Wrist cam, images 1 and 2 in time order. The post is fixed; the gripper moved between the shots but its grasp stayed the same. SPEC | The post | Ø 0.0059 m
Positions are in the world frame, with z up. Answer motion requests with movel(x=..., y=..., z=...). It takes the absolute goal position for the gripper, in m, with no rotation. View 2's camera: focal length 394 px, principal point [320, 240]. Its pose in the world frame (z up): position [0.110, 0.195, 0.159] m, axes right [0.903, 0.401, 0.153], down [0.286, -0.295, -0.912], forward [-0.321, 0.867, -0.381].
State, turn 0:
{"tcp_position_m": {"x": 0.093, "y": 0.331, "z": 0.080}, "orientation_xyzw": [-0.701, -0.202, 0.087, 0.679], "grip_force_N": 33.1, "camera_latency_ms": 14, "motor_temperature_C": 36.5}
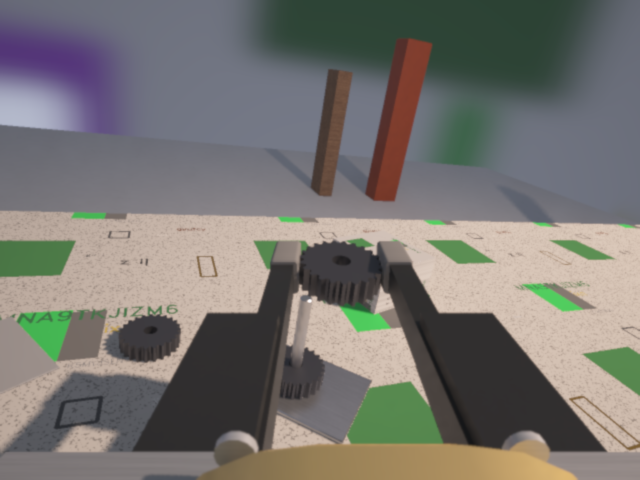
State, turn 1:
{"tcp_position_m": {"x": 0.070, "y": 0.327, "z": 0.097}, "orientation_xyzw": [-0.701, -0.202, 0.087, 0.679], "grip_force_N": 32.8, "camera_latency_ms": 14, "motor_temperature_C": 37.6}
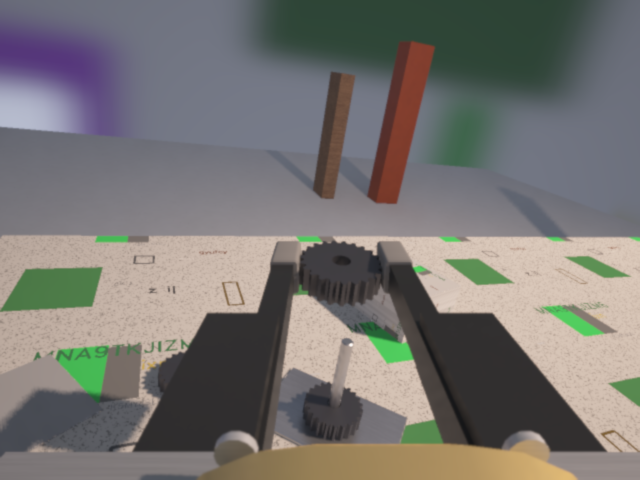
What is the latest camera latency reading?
14 ms

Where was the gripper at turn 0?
{"x": 0.093, "y": 0.331, "z": 0.080}

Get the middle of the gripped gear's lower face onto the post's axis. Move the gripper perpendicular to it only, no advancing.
movel(x=0.072, y=0.355, z=0.097)

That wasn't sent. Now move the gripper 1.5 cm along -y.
movel(x=0.070, y=0.312, z=0.097)
